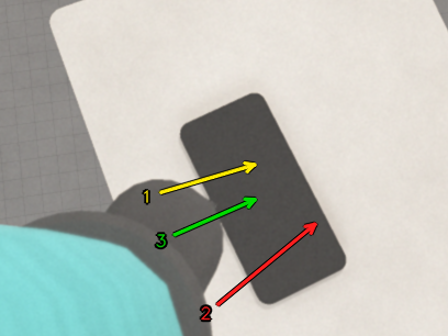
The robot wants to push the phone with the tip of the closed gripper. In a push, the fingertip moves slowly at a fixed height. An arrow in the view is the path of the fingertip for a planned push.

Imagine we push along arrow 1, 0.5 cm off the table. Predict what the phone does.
It slides, and turns clockwise by about 30° (seen from above).
